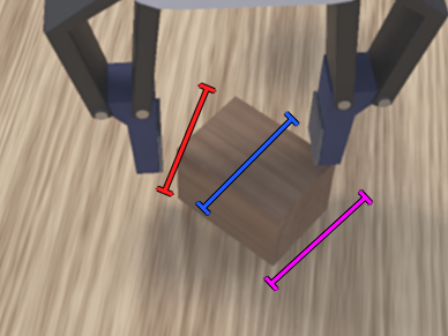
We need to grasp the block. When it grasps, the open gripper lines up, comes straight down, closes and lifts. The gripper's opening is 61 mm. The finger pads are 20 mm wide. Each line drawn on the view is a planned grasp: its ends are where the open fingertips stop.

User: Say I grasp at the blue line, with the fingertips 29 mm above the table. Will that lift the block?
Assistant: Yes.
